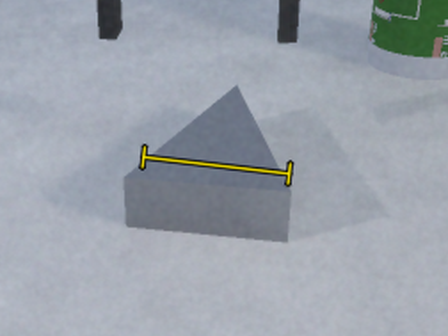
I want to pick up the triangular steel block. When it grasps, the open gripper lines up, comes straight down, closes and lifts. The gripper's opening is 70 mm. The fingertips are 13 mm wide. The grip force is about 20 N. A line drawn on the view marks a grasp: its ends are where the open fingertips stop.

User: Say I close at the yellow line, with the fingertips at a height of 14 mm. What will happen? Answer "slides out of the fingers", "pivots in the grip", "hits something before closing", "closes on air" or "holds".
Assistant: holds
